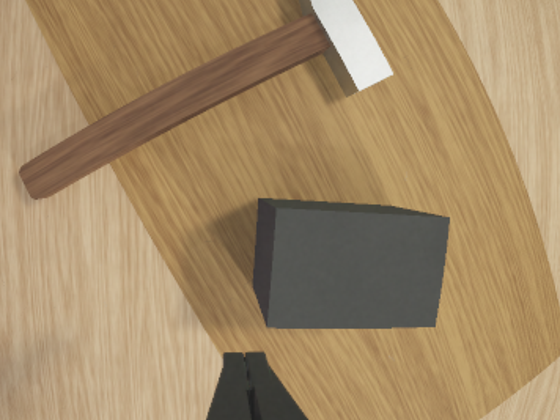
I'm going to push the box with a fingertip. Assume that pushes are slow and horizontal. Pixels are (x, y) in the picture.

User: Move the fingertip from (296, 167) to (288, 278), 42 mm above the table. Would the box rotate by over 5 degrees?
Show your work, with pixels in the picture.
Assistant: In the picture, it goes mostly down.
The center of mass is at (341, 257).
The push's line passes left of the center of mass.
Pushing down, left of the center of mass, turns it counterclockwise.
Answer: Yes
